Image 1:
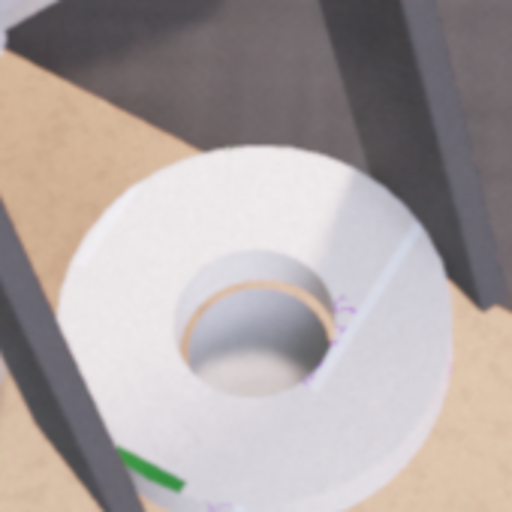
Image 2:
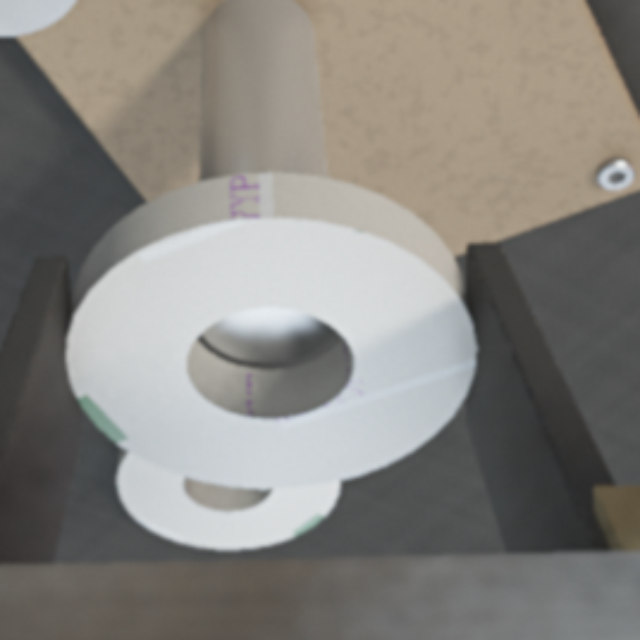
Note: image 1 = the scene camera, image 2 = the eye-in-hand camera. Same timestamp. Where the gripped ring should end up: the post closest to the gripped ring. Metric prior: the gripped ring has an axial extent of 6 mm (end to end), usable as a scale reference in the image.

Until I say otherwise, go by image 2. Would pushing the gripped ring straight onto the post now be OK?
Yes. It's lined up and straight, so push it straight on.
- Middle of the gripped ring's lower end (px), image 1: [259, 351]
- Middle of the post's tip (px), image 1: [259, 353]
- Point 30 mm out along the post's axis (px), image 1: [234, 186]
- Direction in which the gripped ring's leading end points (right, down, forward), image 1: [0.02, 0.27, 0.96]
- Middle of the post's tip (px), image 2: [268, 314]
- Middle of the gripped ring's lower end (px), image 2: [268, 316]
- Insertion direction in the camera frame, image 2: [0.02, -0.59, 0.81]
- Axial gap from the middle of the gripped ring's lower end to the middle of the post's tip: 0.3 mm
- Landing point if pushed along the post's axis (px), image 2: [268, 314]
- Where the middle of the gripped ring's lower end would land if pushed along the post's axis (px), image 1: [259, 352]
